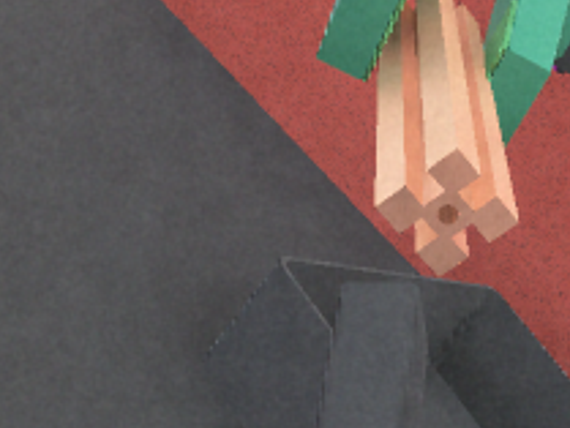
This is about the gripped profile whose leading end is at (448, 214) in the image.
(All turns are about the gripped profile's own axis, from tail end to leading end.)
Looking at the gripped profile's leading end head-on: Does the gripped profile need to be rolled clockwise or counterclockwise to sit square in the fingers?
counterclockwise

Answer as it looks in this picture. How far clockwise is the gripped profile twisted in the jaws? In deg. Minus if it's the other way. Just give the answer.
27

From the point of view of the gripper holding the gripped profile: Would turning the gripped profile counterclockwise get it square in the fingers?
no
